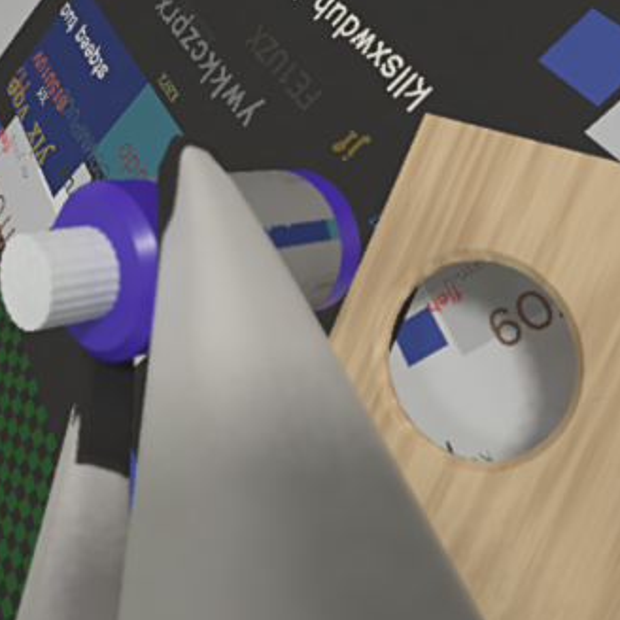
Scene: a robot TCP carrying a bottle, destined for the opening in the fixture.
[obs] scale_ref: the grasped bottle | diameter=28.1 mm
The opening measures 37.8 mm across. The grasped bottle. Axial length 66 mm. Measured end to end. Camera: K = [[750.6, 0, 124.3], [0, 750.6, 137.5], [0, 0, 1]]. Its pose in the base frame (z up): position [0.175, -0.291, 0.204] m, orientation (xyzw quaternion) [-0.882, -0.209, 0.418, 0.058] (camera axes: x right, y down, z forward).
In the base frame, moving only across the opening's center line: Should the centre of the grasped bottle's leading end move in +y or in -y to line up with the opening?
-y

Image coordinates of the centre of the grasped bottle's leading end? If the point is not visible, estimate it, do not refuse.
(304,238)

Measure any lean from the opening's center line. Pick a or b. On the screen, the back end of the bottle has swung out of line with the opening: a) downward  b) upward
a

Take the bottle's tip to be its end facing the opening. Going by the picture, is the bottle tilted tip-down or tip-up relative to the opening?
tip-up

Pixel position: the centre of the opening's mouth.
(467,354)

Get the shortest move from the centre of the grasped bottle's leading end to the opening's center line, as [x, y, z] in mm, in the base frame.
[25.9, -6.7, 2.6]

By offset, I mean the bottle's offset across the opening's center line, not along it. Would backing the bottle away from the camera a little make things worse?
Yes

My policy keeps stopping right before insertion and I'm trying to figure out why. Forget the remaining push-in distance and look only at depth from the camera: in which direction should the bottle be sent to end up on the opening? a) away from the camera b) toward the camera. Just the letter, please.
b

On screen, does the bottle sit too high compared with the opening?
Yes

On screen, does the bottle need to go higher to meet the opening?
No

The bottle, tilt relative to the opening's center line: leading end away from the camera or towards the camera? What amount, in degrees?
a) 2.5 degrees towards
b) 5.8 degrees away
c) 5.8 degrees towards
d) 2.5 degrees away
b

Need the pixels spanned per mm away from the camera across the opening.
5.2

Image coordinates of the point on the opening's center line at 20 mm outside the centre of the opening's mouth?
(409,338)

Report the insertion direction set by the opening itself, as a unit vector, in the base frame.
[0.10, 0.01, -0.99]

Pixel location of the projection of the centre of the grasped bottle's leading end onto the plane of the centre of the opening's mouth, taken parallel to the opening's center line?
(378,265)

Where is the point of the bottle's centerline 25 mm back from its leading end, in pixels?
(218,252)
